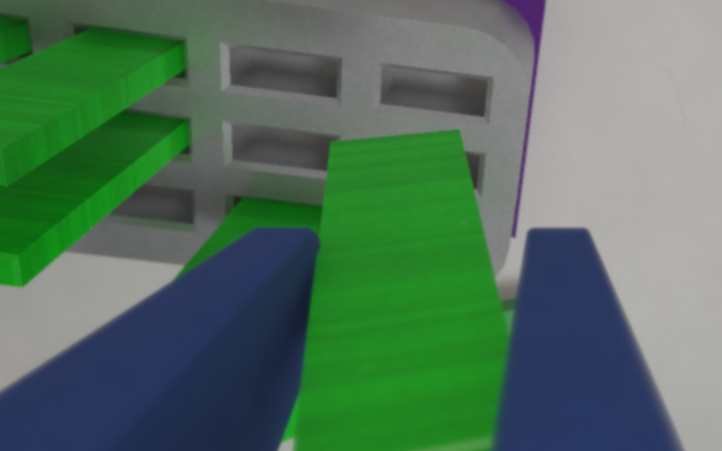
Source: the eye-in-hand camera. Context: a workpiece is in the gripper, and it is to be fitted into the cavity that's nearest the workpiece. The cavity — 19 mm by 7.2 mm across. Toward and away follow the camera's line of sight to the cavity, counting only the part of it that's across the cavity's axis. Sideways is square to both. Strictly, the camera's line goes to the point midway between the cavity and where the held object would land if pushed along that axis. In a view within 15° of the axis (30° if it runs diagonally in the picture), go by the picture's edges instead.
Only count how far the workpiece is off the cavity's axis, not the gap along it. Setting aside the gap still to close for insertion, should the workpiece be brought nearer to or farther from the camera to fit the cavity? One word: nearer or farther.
farther
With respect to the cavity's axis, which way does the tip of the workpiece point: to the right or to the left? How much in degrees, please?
13° left
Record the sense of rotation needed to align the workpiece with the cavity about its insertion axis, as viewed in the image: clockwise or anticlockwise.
clockwise
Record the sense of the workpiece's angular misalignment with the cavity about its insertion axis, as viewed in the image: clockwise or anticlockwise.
anticlockwise
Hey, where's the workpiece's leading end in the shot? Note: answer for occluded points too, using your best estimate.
(397, 150)
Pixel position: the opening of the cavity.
(432, 94)
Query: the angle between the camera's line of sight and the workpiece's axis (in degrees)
26
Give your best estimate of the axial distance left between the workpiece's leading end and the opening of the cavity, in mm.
33
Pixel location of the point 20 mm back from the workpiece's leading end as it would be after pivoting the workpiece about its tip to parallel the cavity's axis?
(358, 226)
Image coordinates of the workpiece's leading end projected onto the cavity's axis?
(391, 177)
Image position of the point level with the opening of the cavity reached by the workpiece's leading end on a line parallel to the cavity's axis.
(438, 72)
